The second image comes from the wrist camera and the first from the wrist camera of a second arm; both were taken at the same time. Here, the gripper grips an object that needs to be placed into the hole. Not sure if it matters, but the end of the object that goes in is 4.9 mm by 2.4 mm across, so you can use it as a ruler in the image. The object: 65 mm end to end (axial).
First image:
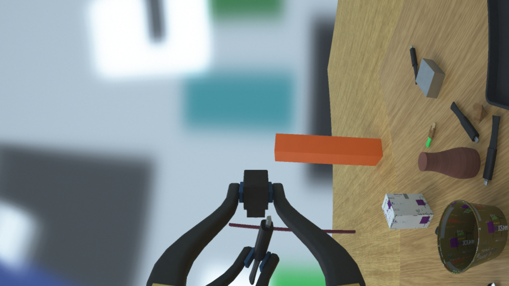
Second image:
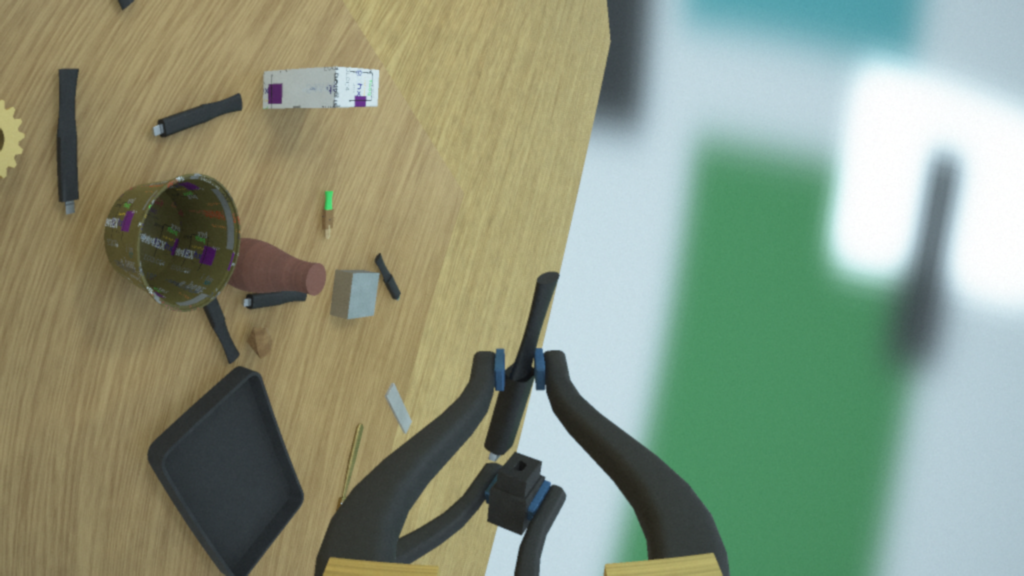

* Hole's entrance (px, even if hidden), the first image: (255, 210)
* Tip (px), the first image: (269, 218)
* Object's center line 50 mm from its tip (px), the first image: (255, 267)
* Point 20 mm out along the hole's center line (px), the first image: (255, 233)
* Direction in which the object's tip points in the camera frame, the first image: [0.17, -0.88, -0.44]
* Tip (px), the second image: (494, 457)
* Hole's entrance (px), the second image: (520, 465)
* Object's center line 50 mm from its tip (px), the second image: (534, 326)
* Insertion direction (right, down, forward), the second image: [-0.09, 0.93, 0.35]
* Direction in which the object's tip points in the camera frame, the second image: [-0.23, 0.88, 0.42]
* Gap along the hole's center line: 3 mm
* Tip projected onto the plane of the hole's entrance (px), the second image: (494, 463)
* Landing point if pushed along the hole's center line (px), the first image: (269, 214)
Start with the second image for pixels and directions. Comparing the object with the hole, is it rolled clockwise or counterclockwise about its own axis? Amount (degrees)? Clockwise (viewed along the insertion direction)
Clockwise, 2.6°
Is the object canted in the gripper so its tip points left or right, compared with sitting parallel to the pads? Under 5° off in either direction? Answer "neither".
Left
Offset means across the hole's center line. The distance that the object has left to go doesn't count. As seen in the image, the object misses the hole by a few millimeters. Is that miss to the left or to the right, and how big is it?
To the left, 9 mm
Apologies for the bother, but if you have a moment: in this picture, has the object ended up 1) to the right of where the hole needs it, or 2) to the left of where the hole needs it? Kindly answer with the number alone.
2
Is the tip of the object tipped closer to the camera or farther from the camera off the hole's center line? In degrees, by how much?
Farther, 4.3°
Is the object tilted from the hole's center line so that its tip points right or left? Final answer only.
Left
